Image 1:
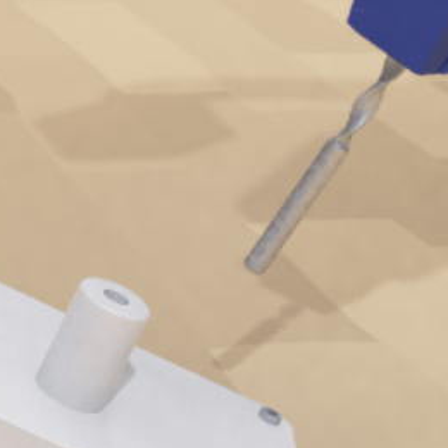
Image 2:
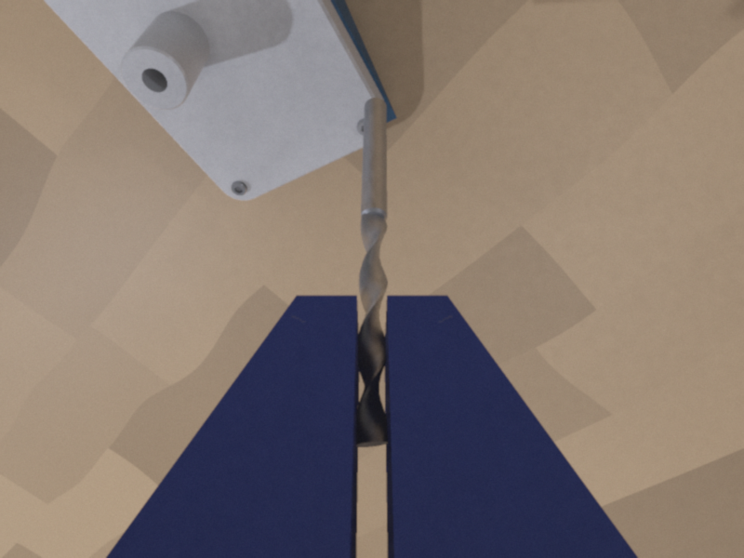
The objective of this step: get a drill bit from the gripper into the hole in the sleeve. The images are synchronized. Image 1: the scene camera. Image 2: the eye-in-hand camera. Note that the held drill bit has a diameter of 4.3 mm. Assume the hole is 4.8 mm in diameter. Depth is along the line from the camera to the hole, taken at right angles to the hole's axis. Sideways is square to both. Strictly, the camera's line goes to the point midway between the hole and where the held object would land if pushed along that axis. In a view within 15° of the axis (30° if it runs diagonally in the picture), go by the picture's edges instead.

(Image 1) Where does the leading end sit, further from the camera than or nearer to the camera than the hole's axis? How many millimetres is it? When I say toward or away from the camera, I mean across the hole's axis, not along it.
Further, 38 mm
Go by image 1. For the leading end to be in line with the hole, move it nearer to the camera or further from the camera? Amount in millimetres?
Nearer, 38 mm
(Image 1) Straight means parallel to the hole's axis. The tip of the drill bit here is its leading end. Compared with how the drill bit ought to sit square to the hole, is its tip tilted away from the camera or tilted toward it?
Away from the camera
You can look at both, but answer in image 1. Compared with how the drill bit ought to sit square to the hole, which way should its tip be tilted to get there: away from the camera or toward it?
Toward it
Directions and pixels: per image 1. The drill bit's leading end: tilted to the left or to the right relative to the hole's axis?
Left
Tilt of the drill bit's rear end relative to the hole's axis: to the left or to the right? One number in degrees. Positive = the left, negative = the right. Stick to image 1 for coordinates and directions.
-7
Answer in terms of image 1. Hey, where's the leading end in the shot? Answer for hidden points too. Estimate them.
[253, 268]
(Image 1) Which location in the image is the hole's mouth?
[116, 297]
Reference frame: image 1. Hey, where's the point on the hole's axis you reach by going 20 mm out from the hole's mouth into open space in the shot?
[168, 191]
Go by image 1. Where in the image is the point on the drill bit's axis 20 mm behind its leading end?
[312, 182]
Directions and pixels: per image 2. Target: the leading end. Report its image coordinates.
[375, 105]
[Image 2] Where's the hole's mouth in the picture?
[154, 80]
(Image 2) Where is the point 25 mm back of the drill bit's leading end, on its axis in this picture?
[374, 200]
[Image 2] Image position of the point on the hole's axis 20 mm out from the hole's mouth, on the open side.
[117, 136]
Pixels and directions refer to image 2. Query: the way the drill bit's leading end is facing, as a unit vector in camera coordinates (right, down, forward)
[0.01, -0.83, 0.56]
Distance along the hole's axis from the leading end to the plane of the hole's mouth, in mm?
3 mm
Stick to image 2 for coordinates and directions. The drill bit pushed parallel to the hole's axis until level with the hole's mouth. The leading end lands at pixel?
[375, 98]
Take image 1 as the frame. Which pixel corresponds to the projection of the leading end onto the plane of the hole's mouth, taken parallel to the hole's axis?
[246, 281]
